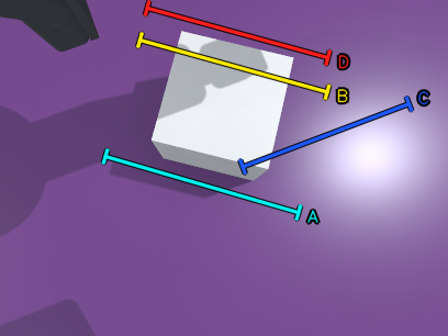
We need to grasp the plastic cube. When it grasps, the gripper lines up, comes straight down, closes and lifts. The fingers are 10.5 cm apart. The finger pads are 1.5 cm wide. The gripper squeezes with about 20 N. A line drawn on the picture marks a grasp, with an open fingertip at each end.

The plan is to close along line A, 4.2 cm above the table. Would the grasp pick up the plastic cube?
No
